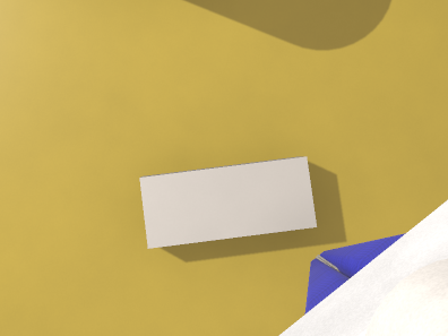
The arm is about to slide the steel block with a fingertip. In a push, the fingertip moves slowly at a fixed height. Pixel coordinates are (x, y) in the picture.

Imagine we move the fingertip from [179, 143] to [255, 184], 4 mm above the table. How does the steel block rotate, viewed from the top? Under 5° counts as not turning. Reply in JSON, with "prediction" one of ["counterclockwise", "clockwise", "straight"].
{"prediction": "clockwise"}
